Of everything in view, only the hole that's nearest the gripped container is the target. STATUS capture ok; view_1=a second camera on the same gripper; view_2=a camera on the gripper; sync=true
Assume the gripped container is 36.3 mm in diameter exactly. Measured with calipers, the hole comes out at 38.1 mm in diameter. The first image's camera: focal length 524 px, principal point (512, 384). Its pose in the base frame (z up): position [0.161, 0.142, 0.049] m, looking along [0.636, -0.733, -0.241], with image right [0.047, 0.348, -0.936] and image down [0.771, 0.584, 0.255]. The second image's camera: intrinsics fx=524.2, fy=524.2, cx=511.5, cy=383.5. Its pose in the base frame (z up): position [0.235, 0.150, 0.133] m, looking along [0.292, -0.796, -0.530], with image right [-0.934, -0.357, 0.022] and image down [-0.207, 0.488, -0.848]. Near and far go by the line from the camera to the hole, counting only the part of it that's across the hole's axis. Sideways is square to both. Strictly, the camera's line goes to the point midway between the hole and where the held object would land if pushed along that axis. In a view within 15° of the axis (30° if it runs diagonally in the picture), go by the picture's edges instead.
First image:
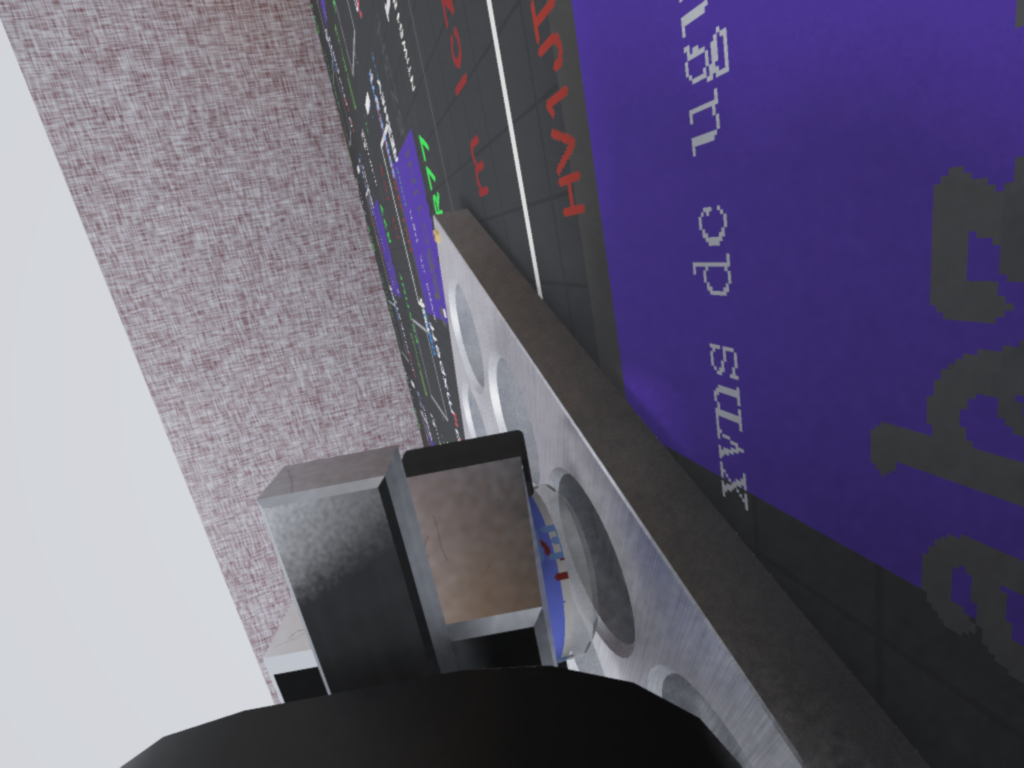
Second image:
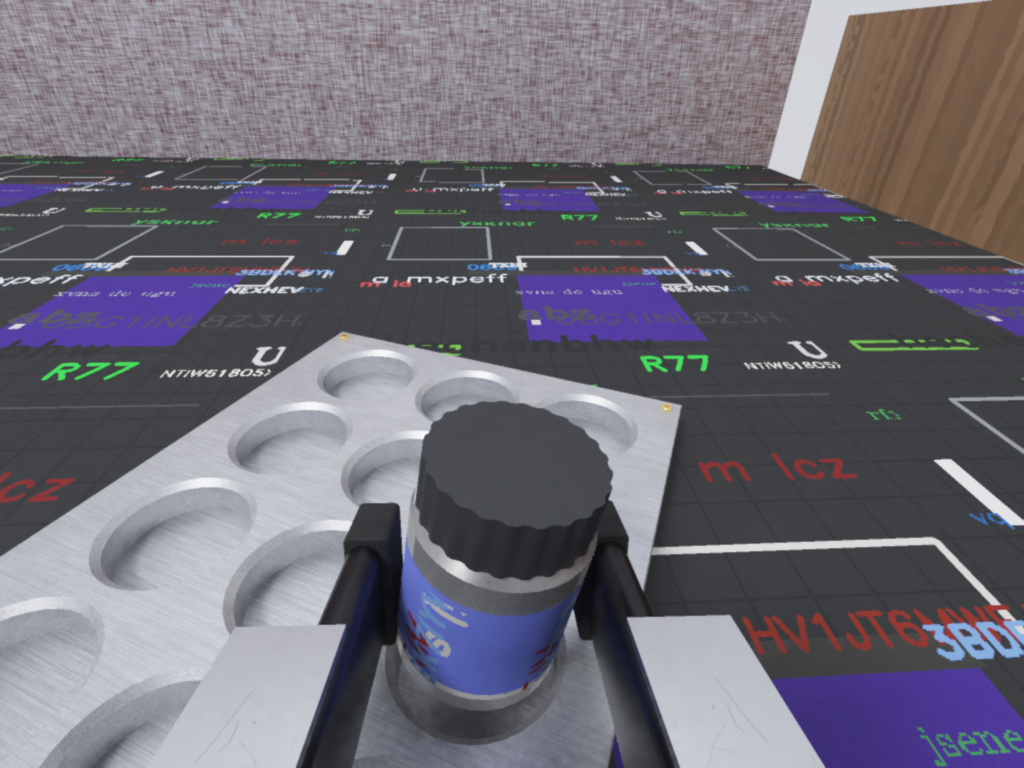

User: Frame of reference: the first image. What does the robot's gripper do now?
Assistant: Tilt the gripped container's tail end 7.4 deg down in the image and 5.2 deg farther from the camera, pivoting on its leading end. Then push it straight in.
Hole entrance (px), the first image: (585, 558)
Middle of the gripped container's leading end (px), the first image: (565, 564)
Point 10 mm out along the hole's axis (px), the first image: (544, 573)
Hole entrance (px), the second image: (476, 645)
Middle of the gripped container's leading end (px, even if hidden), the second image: (476, 632)
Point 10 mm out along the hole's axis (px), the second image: (476, 619)
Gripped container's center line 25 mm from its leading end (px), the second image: (493, 559)
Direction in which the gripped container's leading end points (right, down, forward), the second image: [-0.18, 0.84, 0.51]
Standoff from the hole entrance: 4.6 mm
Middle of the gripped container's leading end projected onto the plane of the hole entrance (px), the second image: (476, 643)
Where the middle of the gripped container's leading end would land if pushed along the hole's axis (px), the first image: (584, 557)
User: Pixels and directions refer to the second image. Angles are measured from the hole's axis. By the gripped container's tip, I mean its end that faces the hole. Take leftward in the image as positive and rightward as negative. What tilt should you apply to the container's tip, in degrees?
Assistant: -9.1°
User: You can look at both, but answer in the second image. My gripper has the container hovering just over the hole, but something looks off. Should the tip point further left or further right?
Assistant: Further right.
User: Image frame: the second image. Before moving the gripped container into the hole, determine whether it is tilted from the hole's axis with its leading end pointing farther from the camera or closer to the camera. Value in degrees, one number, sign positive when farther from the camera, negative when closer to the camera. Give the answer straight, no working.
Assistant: -0.1
